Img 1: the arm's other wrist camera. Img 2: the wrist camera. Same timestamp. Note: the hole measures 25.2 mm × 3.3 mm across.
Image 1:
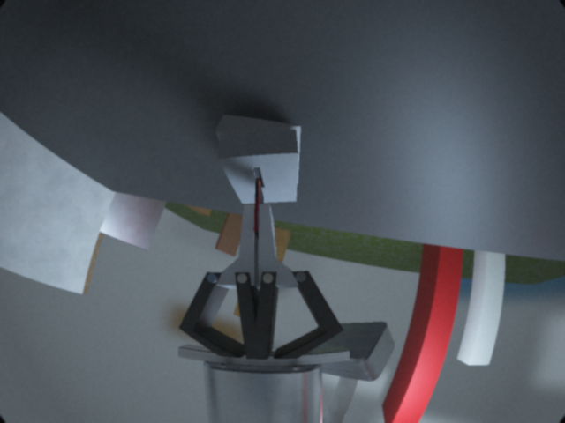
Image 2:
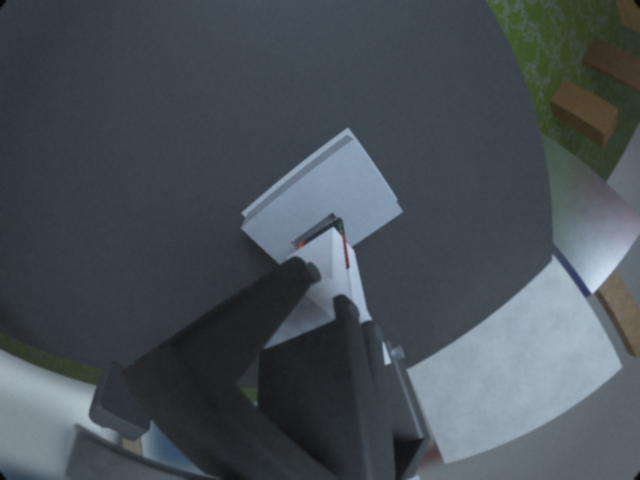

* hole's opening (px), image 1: (259, 178)
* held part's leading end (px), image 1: (260, 188)
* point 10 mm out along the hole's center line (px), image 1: (259, 193)
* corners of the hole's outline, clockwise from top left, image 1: (253, 168), (259, 167), (264, 187), (259, 187)
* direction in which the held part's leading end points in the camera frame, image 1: [-0.03, -0.91, 0.41]
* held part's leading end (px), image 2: (319, 232)
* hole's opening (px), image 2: (312, 231)
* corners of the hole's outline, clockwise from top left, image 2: (290, 243), (332, 213), (336, 218), (294, 248)
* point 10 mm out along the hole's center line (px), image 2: (313, 242)
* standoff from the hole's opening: 5 mm
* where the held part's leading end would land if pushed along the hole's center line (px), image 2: (318, 227)
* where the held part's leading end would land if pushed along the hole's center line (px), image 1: (260, 180)
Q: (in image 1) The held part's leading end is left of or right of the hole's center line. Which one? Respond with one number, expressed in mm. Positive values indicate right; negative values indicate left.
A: +1
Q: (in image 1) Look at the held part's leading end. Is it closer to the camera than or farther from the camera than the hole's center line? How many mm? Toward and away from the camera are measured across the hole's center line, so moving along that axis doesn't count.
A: 3 mm farther
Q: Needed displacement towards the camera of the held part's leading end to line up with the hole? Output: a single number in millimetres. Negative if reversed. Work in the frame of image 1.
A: +3
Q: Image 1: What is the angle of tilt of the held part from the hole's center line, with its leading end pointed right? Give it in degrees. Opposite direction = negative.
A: +0.7
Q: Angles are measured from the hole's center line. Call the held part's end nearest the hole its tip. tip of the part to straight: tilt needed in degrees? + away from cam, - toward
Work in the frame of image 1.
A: -4.8°
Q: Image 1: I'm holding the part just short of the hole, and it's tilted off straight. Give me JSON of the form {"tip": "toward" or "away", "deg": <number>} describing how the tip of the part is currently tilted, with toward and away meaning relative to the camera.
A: {"tip": "away", "deg": 4.8}
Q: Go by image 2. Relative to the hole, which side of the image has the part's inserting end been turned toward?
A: Right
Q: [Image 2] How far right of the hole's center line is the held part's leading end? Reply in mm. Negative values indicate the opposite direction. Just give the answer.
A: +3
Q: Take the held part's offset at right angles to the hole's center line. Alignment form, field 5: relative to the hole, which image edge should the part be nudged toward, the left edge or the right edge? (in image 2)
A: Left edge
